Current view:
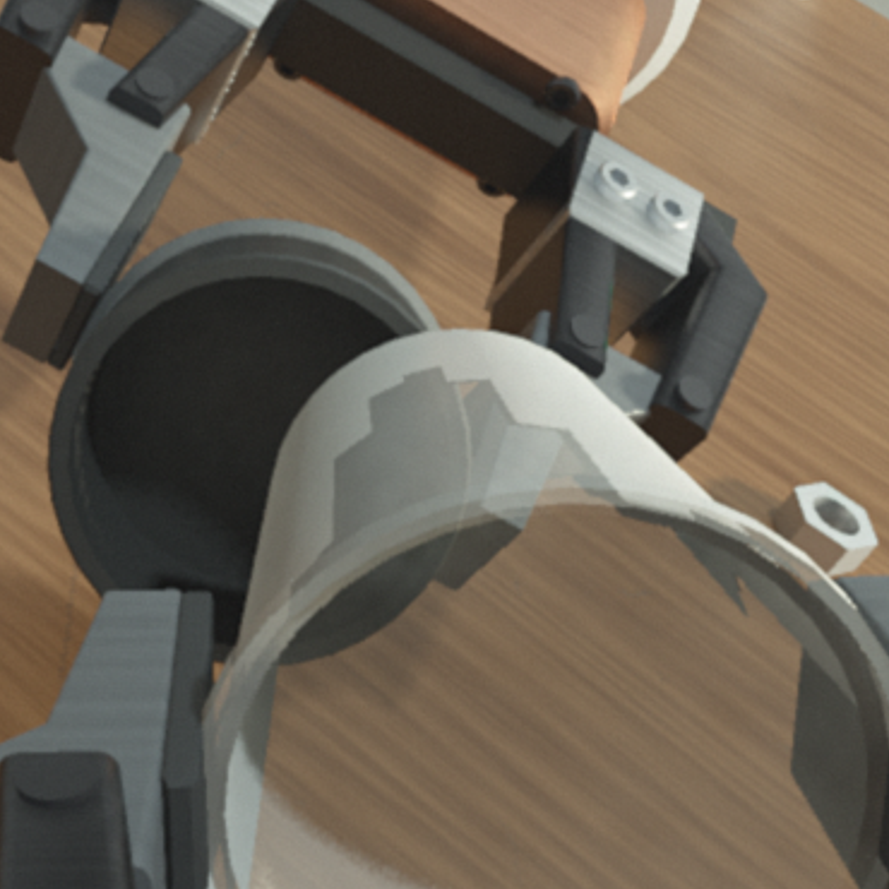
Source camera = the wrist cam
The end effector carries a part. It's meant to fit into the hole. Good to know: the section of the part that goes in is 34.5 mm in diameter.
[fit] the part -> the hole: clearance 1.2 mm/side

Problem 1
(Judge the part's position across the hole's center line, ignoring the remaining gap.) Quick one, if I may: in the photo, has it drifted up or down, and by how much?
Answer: Down, 2.6 mm
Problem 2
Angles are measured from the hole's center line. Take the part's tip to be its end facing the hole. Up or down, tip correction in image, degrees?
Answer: Down 8°
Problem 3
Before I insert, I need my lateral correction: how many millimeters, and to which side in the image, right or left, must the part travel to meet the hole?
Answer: 18.3 mm, left
